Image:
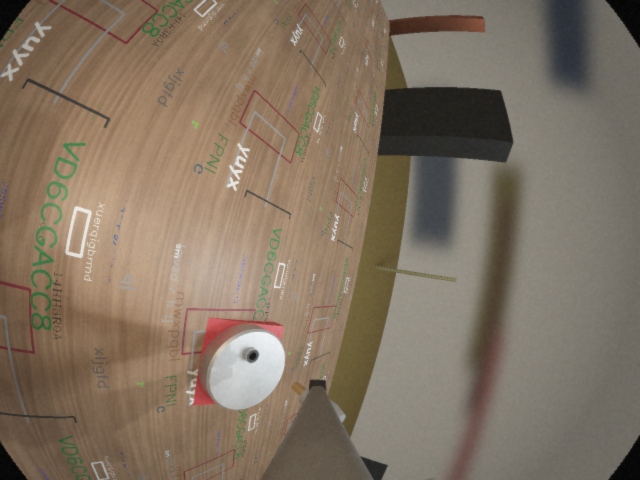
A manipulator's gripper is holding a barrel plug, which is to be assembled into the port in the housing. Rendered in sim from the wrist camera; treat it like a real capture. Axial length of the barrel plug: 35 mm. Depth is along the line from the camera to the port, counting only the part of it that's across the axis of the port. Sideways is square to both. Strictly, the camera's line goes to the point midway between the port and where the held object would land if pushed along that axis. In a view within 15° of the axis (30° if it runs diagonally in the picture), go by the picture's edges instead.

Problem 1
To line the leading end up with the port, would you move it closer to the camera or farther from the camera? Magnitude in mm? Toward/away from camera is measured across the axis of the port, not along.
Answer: Farther, 1 mm
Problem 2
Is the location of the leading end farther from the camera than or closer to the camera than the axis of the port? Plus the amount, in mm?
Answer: Closer, 1 mm
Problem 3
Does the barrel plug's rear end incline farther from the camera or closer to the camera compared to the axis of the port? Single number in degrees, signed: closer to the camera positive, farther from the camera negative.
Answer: +1
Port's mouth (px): (252, 356)
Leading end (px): (294, 385)
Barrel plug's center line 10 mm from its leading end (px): (305, 394)
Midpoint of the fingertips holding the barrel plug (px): (316, 400)
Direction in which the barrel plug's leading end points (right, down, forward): [-0.68, -0.13, 0.72]
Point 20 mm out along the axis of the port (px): (271, 369)
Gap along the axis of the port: 41 mm
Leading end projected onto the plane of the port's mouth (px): (251, 356)
